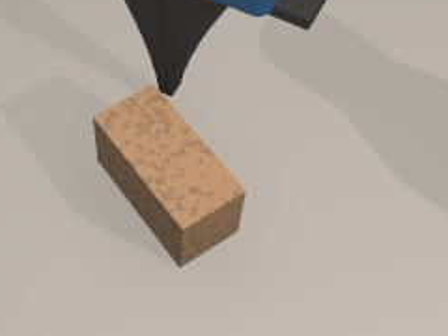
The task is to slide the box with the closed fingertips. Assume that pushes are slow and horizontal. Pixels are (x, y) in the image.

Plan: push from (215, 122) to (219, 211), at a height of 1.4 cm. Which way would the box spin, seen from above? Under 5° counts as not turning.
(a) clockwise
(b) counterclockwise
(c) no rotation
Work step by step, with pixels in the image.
In the image, it goes mostly down.
The center of mass is at (166, 174). Projected to the push's height, it's at (166, 179).
The push's line passes right of the center of mass.
Pushing down, right of the center of mass, turns it clockwise.
Answer: a
